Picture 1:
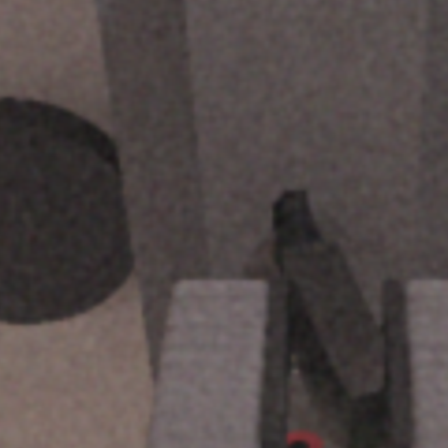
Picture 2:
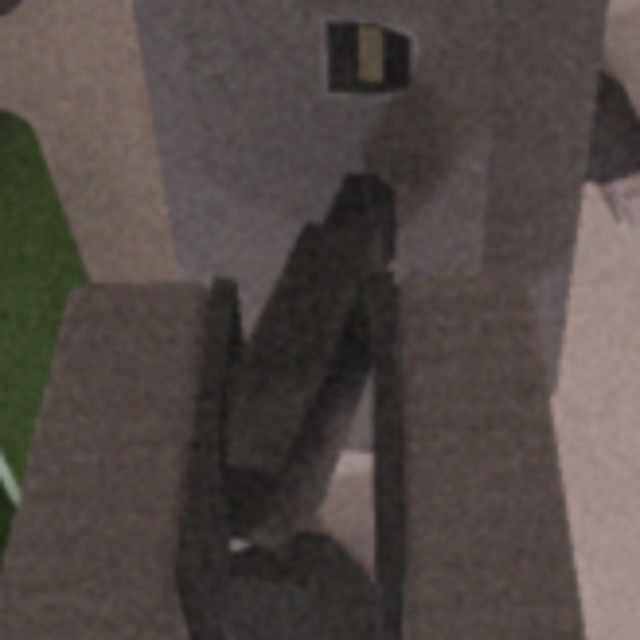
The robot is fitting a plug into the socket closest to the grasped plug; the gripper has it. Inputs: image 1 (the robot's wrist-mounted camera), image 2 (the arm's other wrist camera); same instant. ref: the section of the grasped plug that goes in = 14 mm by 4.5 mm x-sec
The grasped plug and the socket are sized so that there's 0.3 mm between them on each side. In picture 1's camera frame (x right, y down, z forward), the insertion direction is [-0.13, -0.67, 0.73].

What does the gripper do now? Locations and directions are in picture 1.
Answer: Swing the plug's rear end 9 degrees left and 2 degrees toward the camera, pivoting on its tip. Shift the plug 1.8 mm toward the camera. Then guide it straight in.
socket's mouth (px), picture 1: (291, 233)
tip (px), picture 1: (293, 250)
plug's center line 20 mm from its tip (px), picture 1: (334, 345)
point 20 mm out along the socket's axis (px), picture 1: (307, 326)
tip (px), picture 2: (369, 223)
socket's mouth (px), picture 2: (372, 224)
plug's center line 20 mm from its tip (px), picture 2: (307, 372)
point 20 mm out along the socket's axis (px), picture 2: (346, 378)
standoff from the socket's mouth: 1.6 mm
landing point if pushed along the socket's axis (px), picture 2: (371, 212)
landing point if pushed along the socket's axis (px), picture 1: (292, 243)
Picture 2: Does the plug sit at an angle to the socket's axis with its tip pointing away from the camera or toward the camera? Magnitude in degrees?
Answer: 0 degrees
